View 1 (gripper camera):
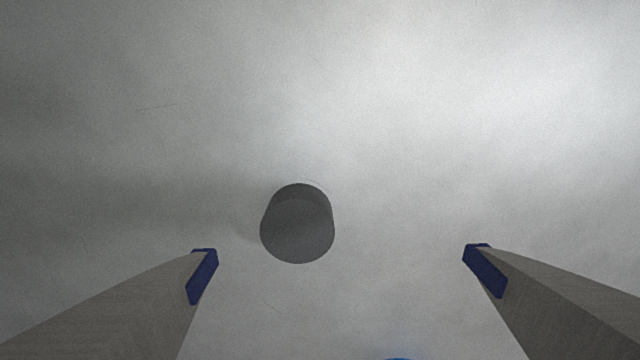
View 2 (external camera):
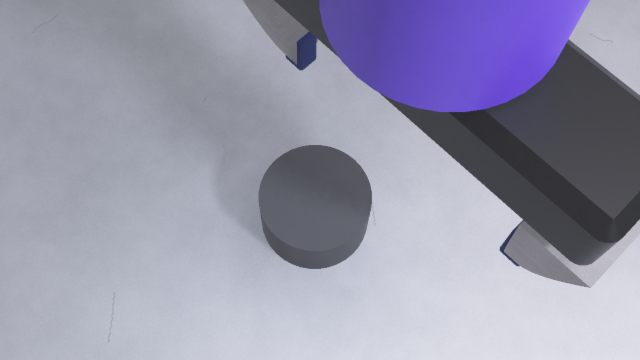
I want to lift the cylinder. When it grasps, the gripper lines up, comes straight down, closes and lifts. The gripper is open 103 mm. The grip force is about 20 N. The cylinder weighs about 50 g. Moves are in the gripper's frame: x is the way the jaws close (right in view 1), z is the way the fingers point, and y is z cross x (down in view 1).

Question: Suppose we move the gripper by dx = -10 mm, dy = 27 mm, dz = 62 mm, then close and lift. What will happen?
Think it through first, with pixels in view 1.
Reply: Open fingertips: [245, 229] and [388, 227]
Their height above the table: 17 mm
Way in: clear.
The fingers overlap it by 11 mm from their tips.
Width at the pads: 50 mm
Once gripped, the pads press on it head-on.
Weight: about 50 g
Center of mass: [298, 222], 3 mm horizontally from the middle of where it's gripped
The pads can hold that.
Answer: It's held firmly, and lifts cleanly.

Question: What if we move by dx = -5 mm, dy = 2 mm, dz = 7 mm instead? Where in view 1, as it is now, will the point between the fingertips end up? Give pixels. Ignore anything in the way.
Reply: [329, 248]

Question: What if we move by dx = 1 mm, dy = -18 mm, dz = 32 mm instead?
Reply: [336, 185]

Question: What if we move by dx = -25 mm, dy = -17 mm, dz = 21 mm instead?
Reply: [285, 197]

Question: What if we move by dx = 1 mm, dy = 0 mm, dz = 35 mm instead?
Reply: [336, 213]

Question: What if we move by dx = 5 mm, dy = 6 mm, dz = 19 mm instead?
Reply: [347, 239]

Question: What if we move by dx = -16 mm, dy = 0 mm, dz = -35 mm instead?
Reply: [297, 337]

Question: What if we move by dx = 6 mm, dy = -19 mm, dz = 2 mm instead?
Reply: [357, 210]

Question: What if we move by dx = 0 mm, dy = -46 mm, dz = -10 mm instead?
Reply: [348, 154]
